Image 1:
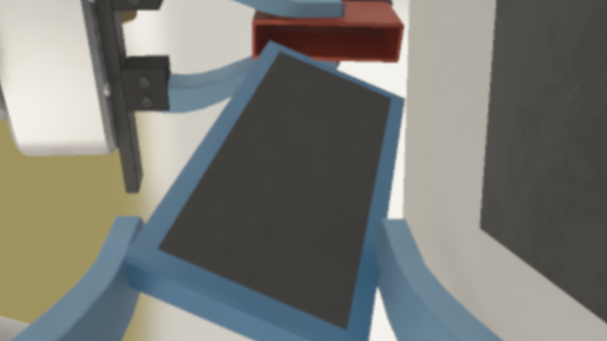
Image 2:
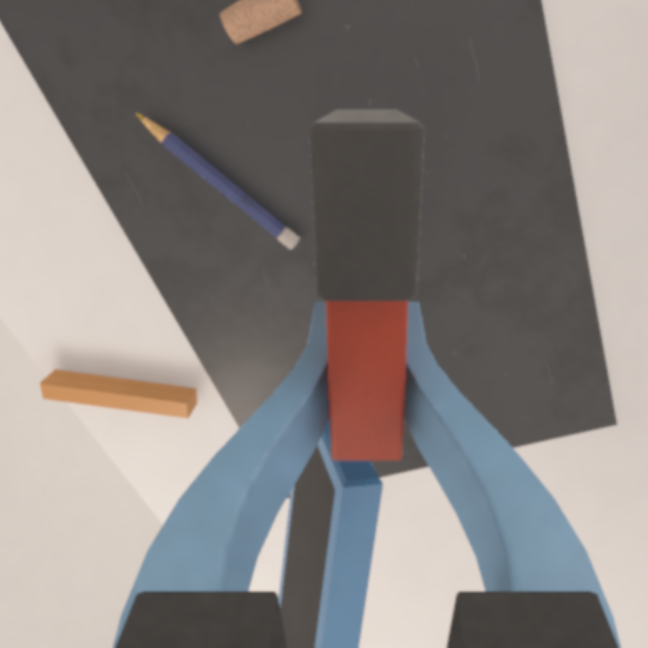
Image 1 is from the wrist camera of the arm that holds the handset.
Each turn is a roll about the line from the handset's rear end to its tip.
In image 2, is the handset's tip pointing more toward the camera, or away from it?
toward
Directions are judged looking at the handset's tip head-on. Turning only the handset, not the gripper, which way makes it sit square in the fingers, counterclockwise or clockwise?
clockwise
